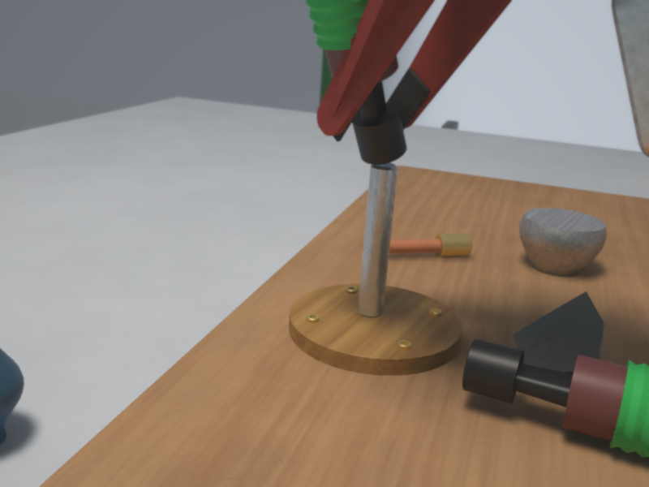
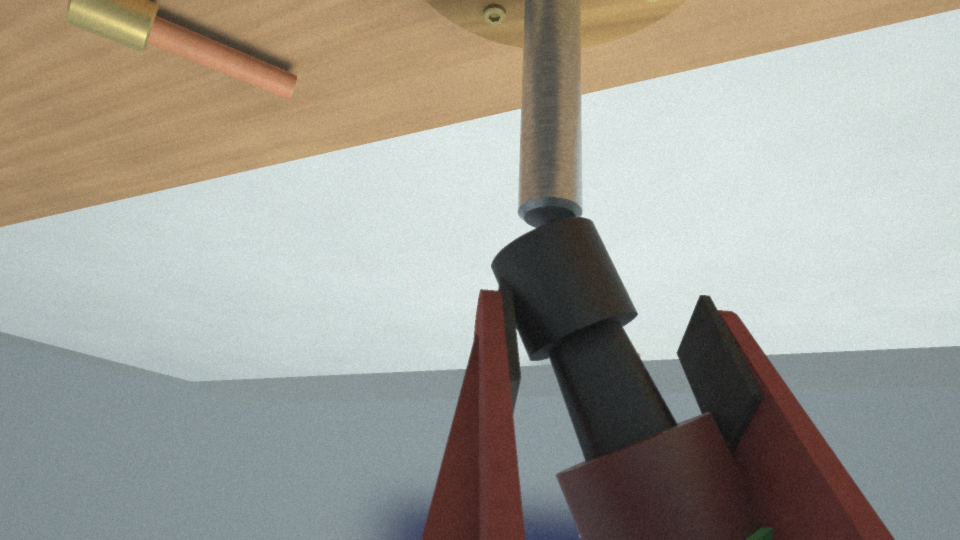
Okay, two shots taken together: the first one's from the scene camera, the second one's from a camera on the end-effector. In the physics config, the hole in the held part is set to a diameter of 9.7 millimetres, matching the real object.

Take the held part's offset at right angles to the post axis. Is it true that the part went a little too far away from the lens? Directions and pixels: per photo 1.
Yes
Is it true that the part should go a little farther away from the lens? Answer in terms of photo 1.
No
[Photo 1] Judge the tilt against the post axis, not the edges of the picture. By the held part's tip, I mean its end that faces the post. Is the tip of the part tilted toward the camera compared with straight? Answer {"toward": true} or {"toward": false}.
{"toward": false}
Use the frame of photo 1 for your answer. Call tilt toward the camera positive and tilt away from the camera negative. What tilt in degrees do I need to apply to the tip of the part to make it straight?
+19°
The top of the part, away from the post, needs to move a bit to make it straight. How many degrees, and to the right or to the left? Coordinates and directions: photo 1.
16° to the right
